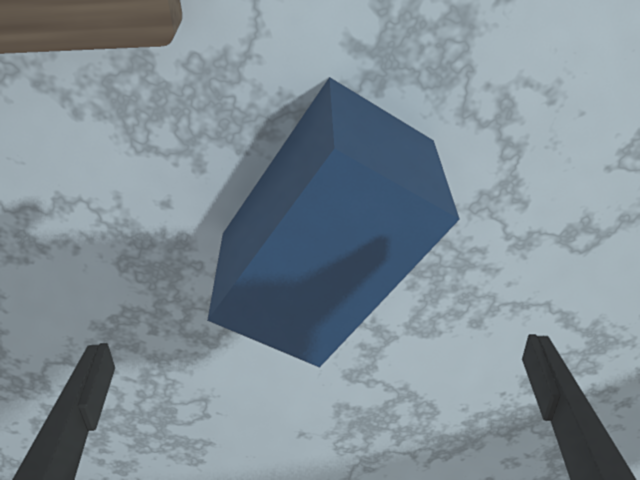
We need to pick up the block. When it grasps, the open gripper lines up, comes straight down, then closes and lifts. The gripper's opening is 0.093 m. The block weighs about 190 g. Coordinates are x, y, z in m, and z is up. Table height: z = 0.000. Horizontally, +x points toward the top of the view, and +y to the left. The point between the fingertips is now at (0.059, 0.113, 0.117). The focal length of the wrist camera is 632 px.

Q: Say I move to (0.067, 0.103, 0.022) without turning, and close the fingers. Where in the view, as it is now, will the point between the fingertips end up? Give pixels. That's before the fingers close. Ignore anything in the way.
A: (343, 121)

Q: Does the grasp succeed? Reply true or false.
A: false

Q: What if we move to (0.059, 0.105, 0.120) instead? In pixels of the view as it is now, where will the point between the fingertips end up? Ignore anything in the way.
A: (355, 358)

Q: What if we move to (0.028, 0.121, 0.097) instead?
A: (287, 371)

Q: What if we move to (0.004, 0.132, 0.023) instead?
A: (266, 268)

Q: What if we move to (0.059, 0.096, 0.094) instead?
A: (382, 282)

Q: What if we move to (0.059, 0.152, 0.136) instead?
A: (126, 421)

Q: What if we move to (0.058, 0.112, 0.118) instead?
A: (323, 352)

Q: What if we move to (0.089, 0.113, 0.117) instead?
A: (318, 245)
